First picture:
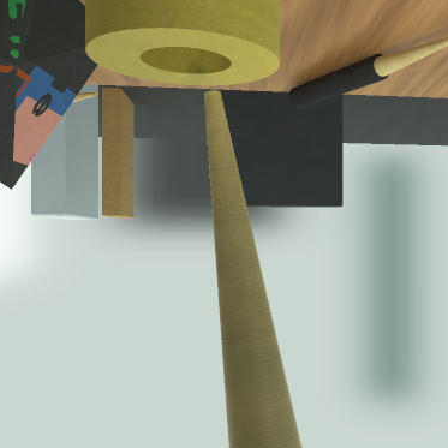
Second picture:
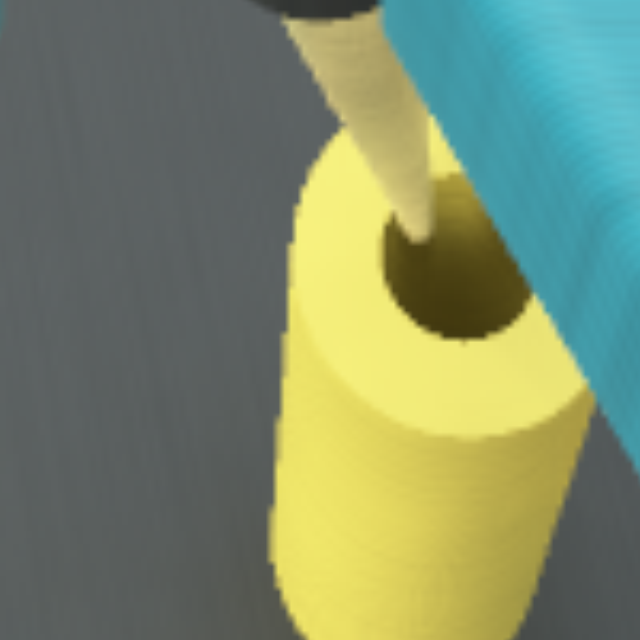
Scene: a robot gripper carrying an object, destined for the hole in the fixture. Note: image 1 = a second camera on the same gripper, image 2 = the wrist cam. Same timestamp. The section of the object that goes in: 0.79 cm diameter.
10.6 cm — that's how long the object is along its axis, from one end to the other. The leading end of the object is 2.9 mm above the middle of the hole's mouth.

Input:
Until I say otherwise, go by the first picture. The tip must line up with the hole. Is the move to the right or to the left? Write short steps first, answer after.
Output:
Tip at (212, 93), hole at (186, 61)
Gap along the axis ≈ 2.9 mm
Pushed straight in, it lands at (212, 63)
Its miss has a component of 25.8 px to the right
Scale that way ≈ 10.7 px/mm
Offset = 25.8 / 10.7 = 2.4 mm
=> left
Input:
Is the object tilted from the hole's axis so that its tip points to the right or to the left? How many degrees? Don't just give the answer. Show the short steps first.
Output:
Tip at (212, 93)
30 mm back along its center line: (258, 400)
If it were straight, that would be at (212, 403)
The difference has a component of 45.3 px to the right
At about 10.51 px/mm, that's 45.3 / 10.51 = 4.3 mm
Its tail end leans asin(4.3 / 30) = 8° that way, so its tip points to the left
=> left, 8°
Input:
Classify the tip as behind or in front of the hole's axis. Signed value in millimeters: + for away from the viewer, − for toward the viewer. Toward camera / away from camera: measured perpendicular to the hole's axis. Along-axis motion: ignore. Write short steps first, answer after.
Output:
The first picture: tip at (212, 93), hole at (186, 61)
The second picture: tip at (418, 224), hole at (459, 255)
Let g be the gap along the axis, d the offset away from the first picture's camera, and s the offset to the right in the first picture
s ≈ 2.4 mm
In the first picture it looks 2.8 mm out along the axis: 0.96 g + 0.28 d - 0.01 s = 2.8
In the second picture it looks 0.9 mm out along the axis: 0.31 g + 0.95 d - 0.02 s = 0.9
Solving: g = 2.9 mm, d = 0.0 mm
=> 0.0
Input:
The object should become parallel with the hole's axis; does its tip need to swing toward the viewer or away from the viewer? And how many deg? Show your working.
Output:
If it were straight, the object would be seen about 76° from end-on
It's seen about 74° from end-on
Its tail end leans 76 - 74 = 2° toward the viewer, so its tip points away from the viewer
=> toward, 2°
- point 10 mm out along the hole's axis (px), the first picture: (186, 166)
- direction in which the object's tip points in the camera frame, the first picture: [-0.15, -0.99, 0.01]
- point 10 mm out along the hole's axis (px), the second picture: (472, 190)
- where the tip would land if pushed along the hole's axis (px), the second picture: (415, 242)
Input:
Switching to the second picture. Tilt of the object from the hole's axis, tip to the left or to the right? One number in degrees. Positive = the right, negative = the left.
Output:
8
